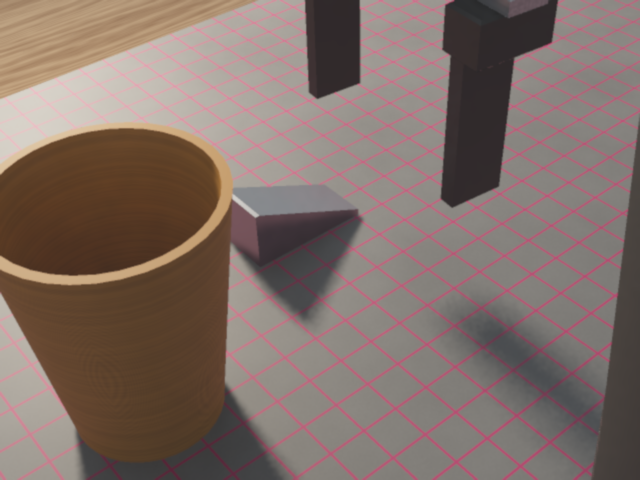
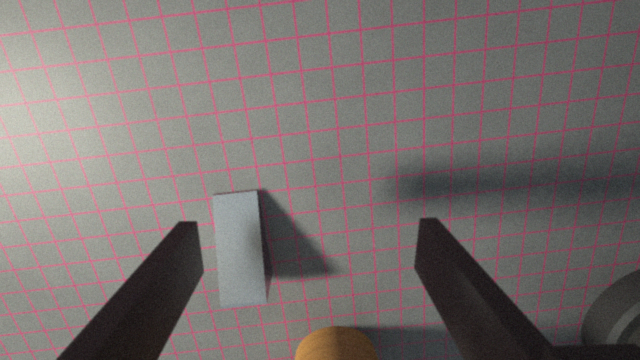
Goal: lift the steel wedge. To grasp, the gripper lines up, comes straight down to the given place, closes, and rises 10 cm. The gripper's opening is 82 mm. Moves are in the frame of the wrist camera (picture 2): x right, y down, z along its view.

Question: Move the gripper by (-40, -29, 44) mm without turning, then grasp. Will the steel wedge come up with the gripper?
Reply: No.

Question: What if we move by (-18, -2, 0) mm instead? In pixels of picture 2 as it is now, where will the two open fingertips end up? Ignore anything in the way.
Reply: (153, 241) and (370, 238)

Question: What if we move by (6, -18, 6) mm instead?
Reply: (223, 197) and (427, 194)

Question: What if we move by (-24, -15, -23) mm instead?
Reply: (90, 215) and (363, 212)

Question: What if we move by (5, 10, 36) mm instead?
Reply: (240, 252) and (404, 249)
